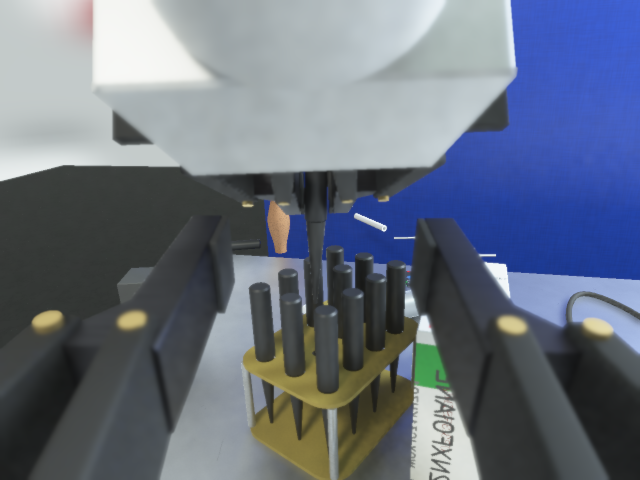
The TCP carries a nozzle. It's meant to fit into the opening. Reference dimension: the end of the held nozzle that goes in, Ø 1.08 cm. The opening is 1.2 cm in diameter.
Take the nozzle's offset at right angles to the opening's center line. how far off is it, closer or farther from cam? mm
closer, 4.5 mm

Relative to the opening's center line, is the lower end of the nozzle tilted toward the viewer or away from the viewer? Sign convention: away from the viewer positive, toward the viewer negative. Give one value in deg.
0.1

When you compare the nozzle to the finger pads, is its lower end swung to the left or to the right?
left

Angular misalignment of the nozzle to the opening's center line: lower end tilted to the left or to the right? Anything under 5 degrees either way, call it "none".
none
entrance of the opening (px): [321, 351]
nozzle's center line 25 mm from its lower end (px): [315, 263]
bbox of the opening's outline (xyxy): [311, 345, 330, 357]
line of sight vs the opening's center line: 55.9 degrees
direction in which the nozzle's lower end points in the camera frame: [-0.01, 0.94, 0.35]
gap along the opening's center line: 35.9 mm
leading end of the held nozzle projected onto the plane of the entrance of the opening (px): [317, 355]
